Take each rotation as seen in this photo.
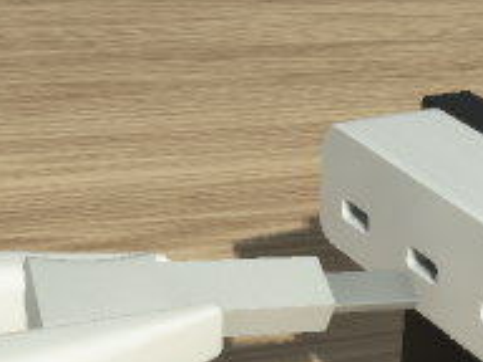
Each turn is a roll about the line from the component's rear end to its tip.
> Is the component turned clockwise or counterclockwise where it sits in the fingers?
Clockwise
